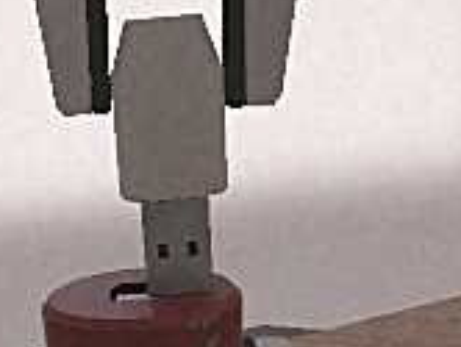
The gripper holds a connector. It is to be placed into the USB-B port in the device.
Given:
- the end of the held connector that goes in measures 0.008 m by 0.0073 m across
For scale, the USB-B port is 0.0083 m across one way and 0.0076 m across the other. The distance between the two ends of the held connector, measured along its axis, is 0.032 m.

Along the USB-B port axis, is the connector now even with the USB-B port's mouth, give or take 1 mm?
yes
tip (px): (179, 287)
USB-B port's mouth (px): (141, 290)
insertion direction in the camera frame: [0.08, 0.93, 0.35]
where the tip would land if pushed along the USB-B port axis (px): (179, 289)
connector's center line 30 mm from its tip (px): (163, 35)
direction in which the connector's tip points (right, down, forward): [0.09, 0.93, 0.35]
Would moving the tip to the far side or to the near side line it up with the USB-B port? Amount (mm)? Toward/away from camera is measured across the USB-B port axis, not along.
far side, 0.7 mm
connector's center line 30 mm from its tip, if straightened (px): (164, 34)
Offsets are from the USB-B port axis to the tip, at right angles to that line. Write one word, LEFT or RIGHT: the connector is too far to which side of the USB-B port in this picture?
RIGHT
